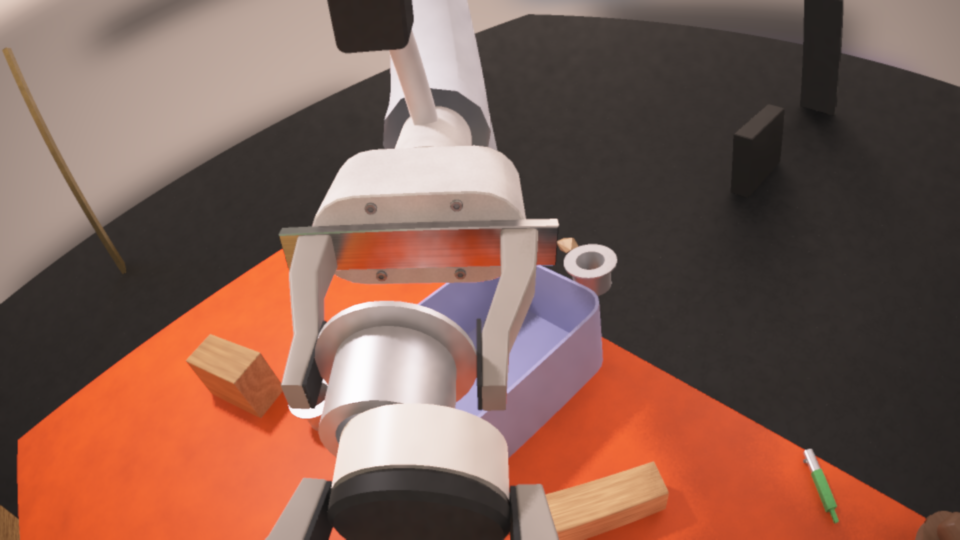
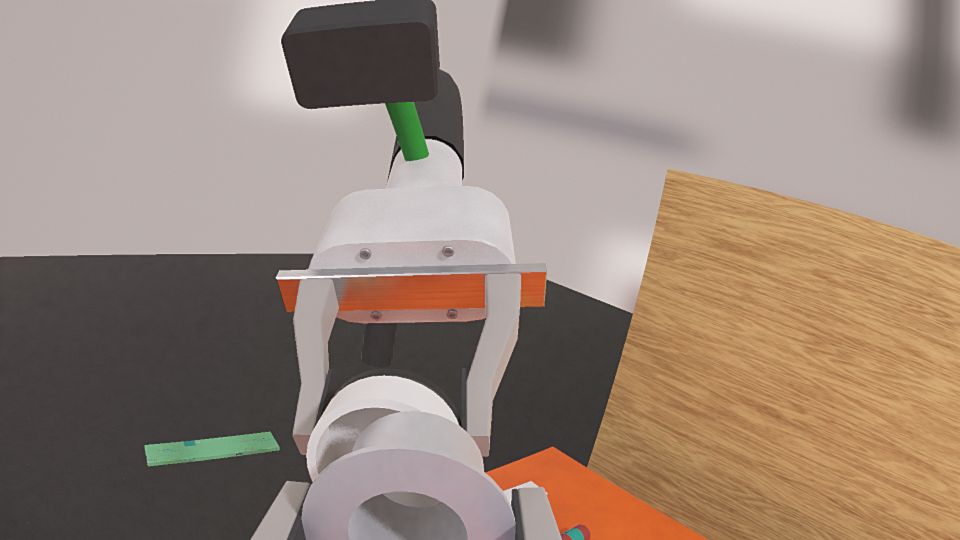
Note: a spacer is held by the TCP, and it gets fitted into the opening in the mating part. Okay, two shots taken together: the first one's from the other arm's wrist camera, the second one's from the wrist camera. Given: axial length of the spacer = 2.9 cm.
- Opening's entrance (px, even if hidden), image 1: (423, 451)
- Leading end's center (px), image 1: (386, 441)
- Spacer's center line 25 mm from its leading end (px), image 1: (394, 371)
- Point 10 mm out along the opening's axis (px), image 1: (425, 420)
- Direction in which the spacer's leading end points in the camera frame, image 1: [0.01, 0.63, -0.77]
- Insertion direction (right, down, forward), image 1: [0.00, 0.66, -0.75]
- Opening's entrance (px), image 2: (382, 469)
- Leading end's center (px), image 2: (416, 469)
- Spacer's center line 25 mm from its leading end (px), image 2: (408, 527)
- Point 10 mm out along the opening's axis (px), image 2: (376, 488)
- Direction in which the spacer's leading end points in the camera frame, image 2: [-0.03, -0.24, 0.97]
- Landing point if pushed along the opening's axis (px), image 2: (417, 465)
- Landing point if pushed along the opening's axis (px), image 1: (385, 447)
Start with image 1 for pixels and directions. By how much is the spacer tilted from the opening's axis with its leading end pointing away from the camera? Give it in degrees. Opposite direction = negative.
-2.3
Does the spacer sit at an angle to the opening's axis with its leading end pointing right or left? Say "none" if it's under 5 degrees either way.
none
